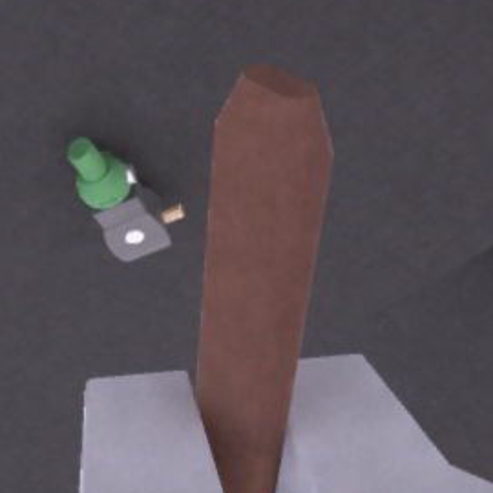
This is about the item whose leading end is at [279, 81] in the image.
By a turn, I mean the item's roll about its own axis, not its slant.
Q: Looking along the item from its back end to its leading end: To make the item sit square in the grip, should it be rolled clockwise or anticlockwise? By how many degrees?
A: 29° anticlockwise
